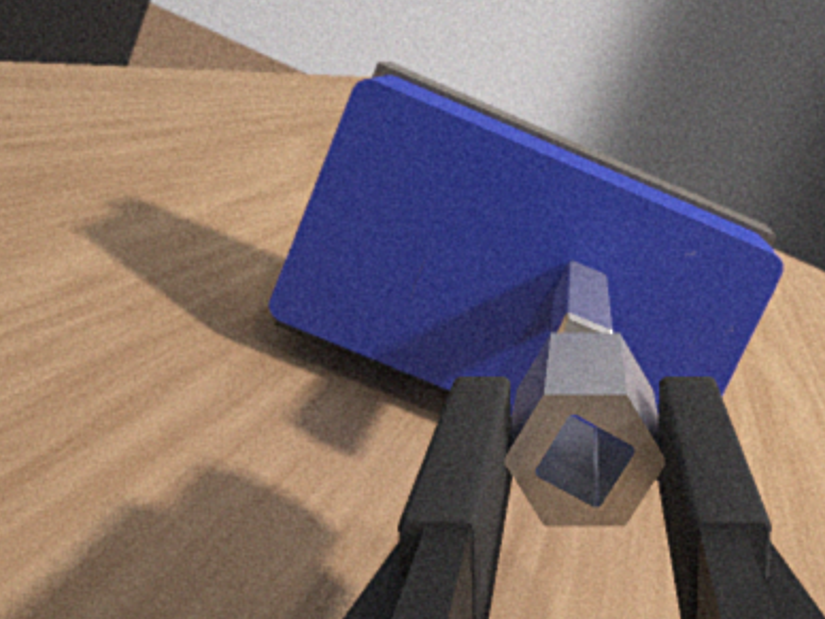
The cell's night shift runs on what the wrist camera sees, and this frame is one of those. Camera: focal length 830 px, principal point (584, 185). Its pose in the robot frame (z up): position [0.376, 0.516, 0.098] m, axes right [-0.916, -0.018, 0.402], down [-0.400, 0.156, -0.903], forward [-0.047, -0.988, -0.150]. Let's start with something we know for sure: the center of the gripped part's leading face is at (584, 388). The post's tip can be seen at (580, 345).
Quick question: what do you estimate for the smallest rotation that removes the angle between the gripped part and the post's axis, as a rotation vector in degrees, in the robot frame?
[0, 0, 0]

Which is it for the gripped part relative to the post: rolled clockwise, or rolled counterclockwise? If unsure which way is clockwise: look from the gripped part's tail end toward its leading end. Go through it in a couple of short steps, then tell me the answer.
Across its leading end, its midline runs from (534, 360) to (635, 416)
Matched to the post, that would run from (531, 366) to (638, 410)
So it's rolled about 7° clockwise
Answer: Clockwise

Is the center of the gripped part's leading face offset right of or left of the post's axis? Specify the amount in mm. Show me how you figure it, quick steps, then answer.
Leading end at (584, 388), post at (580, 345)
Gap along the axis ≈ 24.0 mm
Pushed straight on, it lands at (584, 335)
Its miss has a component of 4.1 px right
Scale that way ≈ 5.41 px/mm
Offset = 4.1 / 5.41 = 0.8 mm
Answer: Right, 0.8 mm

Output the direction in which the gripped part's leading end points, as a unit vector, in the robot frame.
[0.02, -1.00, 0.00]

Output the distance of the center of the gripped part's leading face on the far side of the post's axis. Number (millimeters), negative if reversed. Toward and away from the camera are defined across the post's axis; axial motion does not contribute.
-2.0

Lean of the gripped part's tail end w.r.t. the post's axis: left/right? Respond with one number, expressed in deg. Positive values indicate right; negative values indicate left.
0

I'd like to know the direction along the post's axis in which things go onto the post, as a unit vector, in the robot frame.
[0.03, -1.00, 0.00]

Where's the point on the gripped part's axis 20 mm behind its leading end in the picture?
(585, 450)

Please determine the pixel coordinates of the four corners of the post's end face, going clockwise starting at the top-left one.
(569, 318), (608, 334), (591, 372), (551, 356)

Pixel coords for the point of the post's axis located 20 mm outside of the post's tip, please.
(580, 389)

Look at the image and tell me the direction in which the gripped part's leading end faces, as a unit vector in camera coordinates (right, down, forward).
[0.00, -0.17, 0.99]

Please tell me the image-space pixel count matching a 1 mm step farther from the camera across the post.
5.2
